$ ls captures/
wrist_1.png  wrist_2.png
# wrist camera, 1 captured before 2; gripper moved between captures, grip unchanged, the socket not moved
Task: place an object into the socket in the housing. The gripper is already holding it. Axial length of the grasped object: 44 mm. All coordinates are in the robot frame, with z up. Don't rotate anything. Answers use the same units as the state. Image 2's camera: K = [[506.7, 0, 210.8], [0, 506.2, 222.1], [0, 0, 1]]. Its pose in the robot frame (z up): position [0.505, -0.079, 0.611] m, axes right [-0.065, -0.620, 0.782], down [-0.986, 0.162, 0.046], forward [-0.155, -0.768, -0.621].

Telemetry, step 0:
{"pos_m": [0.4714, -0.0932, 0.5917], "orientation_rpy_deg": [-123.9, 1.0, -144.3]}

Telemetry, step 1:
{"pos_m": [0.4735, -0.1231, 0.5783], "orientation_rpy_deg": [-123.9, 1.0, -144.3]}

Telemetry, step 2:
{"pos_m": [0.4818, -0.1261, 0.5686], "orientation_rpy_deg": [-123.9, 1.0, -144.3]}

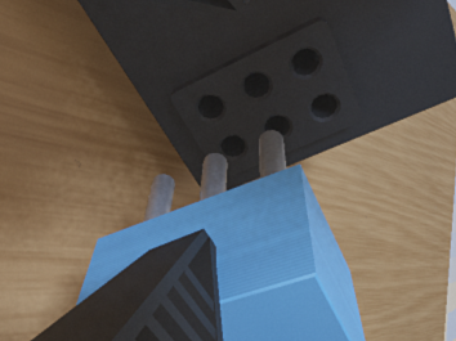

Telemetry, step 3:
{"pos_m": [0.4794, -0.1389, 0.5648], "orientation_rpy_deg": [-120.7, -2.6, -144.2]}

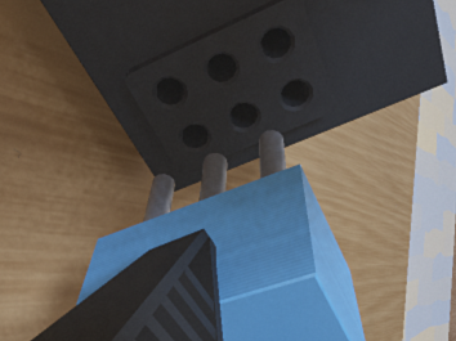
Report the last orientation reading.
[-120.7, -2.6, -144.2]
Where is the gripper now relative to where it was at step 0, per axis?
[0.0080, -0.0457, -0.0269]
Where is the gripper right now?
[0.4794, -0.1389, 0.5648]
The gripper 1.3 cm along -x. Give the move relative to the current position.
[-0.0130, 0.0000, 0.0000]
